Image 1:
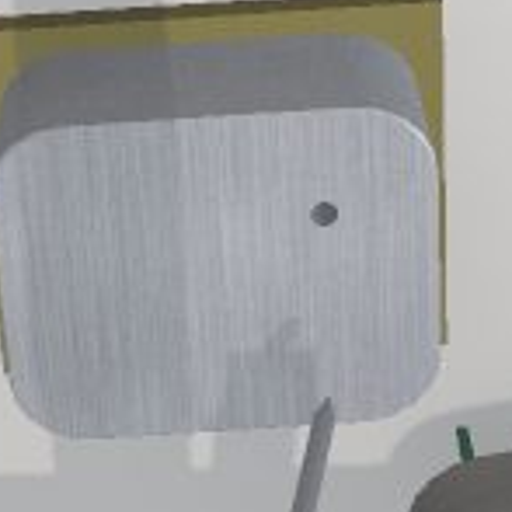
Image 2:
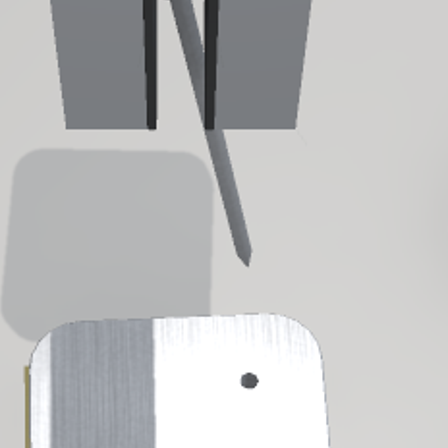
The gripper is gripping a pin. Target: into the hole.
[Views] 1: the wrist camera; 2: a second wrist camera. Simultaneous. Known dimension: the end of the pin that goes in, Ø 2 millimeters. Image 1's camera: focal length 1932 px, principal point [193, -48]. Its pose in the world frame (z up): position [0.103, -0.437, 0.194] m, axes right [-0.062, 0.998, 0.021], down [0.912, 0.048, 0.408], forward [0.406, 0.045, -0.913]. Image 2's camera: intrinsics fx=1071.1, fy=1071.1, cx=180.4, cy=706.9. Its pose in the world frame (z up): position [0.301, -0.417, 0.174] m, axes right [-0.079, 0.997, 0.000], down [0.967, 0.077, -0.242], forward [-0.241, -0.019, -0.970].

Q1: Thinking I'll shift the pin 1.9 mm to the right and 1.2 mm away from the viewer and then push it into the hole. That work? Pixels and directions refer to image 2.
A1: Not yet. Swing the pin's rear end 13 degrees to the right, pivoting on its leading end. Then make that move, and push it straight in.
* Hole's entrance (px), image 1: [324, 214]
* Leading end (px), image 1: [328, 398]
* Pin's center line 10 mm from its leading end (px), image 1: [313, 468]
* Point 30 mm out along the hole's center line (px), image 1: [352, 390]
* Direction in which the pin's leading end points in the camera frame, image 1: [0.20, -0.40, 0.90]
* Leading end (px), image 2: [247, 266]
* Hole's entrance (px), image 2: [249, 381]
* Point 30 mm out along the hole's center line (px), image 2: [263, 258]
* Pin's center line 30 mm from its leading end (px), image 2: [202, 85]
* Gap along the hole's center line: 29.7 mm
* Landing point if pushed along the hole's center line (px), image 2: [236, 386]
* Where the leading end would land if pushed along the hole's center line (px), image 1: [304, 222]
